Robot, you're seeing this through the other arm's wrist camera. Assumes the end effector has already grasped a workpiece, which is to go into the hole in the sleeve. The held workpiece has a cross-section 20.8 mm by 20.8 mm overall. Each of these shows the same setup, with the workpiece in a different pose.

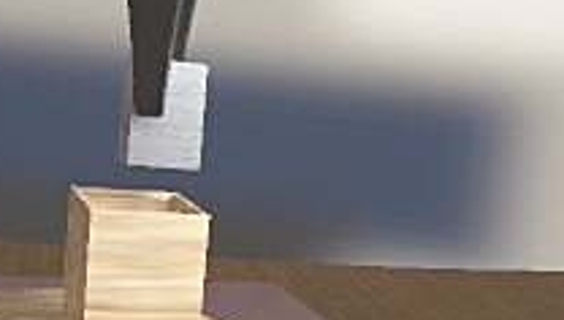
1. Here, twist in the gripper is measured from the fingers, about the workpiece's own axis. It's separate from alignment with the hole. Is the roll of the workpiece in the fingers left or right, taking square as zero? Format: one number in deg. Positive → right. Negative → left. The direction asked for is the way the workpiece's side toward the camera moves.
18
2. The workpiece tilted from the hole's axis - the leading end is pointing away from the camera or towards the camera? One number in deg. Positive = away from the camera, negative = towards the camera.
-6
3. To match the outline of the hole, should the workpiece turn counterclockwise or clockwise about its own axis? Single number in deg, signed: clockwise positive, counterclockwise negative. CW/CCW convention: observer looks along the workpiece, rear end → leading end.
-5
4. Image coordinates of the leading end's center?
[157, 165]
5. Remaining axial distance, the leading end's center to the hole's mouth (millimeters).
9.5 mm

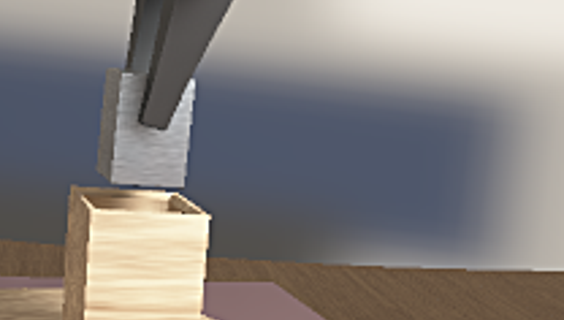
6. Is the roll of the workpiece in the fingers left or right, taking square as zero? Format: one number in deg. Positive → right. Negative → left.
0
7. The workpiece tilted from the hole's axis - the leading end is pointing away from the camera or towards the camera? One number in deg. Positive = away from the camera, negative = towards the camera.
0
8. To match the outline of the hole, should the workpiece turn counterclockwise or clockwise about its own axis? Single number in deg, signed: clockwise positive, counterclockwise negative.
0
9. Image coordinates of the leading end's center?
[138, 179]
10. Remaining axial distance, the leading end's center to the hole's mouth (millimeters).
6.2 mm

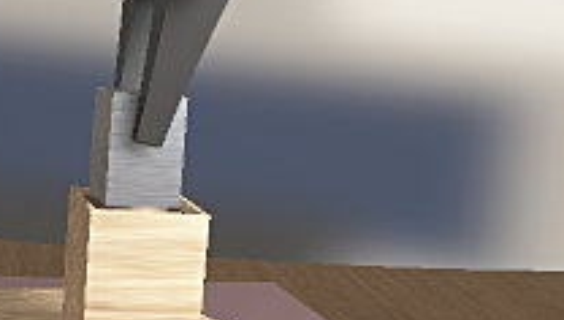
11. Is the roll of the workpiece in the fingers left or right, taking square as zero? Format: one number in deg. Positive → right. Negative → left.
0
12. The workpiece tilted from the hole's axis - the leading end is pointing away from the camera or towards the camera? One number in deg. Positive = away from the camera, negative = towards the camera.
-1
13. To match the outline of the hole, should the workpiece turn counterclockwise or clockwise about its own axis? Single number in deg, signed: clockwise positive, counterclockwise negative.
2
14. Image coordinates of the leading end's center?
[132, 200]
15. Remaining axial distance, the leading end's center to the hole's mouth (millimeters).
1.0 mm

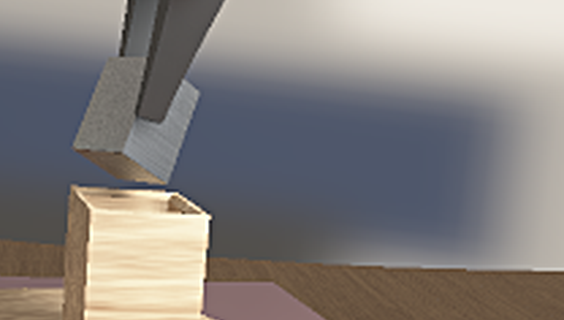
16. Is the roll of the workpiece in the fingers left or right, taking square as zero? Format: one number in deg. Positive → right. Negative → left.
27
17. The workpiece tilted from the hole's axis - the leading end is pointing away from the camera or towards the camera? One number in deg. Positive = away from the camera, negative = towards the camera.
-24
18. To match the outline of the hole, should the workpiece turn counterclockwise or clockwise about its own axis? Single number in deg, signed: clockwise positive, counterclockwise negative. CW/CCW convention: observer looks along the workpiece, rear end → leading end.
30
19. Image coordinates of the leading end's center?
[119, 166]
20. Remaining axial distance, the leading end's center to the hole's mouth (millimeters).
8.7 mm

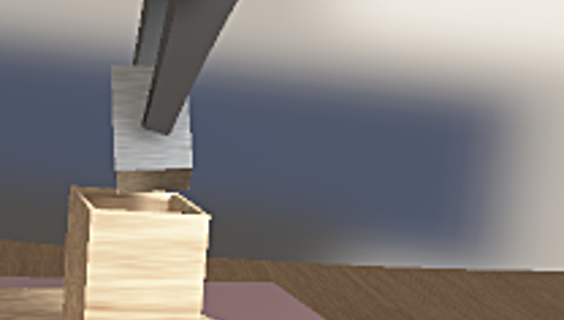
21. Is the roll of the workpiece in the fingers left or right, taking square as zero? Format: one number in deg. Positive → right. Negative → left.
-10
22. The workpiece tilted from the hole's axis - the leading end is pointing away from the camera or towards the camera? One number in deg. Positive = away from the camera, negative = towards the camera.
-26
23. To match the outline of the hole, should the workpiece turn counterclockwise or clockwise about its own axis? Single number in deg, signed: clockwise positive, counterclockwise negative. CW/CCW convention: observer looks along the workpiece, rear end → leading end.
-14
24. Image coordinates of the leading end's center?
[153, 181]
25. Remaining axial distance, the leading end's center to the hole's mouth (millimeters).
7.3 mm

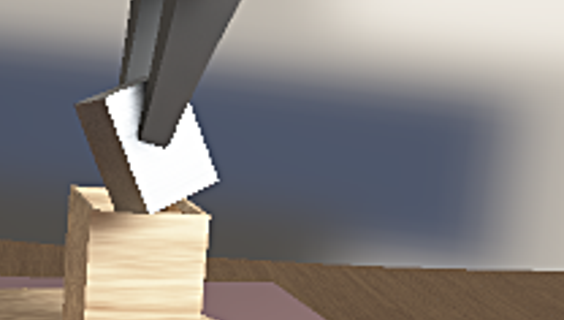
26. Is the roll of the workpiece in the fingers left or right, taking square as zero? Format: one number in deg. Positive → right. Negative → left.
13
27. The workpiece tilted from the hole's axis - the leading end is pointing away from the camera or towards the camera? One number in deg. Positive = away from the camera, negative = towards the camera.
1
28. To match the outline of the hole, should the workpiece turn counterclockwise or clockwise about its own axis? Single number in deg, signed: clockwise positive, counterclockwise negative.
13
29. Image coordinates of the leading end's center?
[165, 197]
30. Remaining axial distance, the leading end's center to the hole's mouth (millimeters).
6.5 mm
